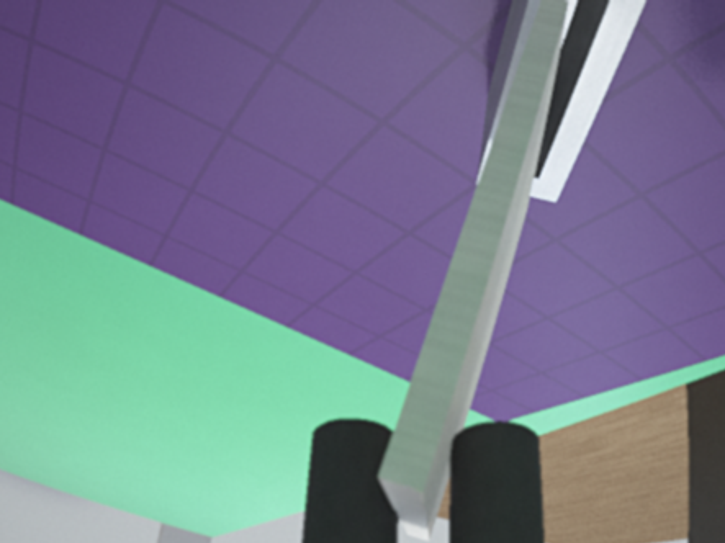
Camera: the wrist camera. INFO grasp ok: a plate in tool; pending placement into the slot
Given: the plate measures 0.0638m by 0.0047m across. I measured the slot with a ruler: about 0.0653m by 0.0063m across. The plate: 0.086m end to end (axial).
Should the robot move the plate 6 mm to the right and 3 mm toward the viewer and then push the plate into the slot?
No. Tilt the plate's back end 10 degrees to the right and 4 degrees toward the viewer, pivoting on its leading end. Roll it 7 degrees clockwise, as seen from its back end. Then make that move, and slide it straight in.
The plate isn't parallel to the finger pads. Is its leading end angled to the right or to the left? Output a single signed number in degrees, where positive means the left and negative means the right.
-16
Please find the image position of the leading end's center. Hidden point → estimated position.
x=534, y=118
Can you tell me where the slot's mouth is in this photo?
x=563, y=80
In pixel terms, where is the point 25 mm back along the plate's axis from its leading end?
x=509, y=204
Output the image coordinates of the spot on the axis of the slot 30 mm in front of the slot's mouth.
x=566, y=171
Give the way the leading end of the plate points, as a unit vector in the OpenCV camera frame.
[0.30, -0.91, 0.30]
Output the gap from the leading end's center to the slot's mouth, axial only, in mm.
10
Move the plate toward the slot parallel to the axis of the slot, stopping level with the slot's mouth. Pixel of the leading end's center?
x=535, y=91
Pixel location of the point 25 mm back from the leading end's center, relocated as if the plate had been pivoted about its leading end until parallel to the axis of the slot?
x=531, y=201
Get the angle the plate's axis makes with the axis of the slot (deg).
10
